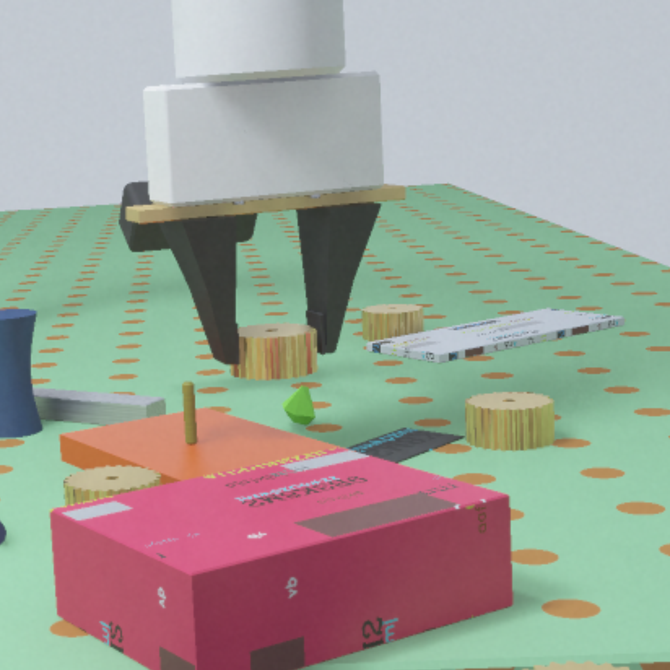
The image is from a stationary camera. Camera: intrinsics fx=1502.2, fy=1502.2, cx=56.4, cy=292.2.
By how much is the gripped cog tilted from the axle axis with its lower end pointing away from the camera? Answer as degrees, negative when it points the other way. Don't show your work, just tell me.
0

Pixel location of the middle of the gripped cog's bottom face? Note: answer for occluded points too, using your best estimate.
(273, 371)

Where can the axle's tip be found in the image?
(187, 381)

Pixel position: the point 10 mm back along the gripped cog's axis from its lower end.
(272, 348)

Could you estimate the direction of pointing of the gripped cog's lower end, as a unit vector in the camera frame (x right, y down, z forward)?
[0.07, 0.99, 0.13]

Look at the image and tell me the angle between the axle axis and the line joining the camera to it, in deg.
79°

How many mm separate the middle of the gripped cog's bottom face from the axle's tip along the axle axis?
0.1 mm

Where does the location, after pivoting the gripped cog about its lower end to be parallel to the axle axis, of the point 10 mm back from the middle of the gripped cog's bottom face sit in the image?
(272, 348)

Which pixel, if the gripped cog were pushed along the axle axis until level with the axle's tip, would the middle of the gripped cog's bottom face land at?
(273, 371)
